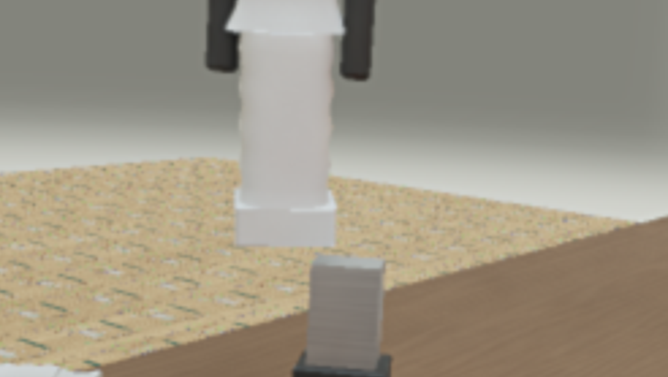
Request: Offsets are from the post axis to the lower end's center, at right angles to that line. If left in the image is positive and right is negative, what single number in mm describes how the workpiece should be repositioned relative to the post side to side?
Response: -14 mm
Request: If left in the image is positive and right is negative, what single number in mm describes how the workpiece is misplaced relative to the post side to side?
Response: +14 mm
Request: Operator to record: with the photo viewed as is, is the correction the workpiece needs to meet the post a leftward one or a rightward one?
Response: Rightward
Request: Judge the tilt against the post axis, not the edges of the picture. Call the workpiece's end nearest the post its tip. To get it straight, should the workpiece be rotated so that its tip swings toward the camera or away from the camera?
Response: Toward the camera
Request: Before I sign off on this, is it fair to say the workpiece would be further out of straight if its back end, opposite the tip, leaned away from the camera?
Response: No
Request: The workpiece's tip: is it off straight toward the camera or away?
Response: Away, by 6°.
